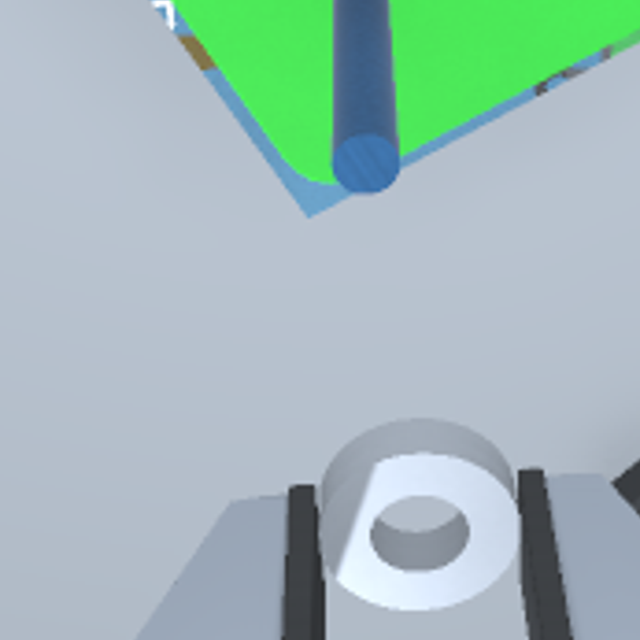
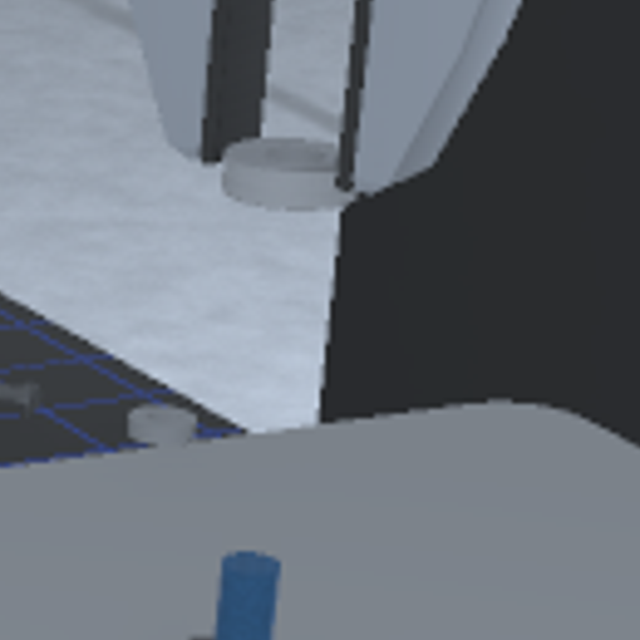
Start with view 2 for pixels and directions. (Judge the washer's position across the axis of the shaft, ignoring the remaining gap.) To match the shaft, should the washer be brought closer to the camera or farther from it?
Closer

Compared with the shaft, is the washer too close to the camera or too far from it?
Too far
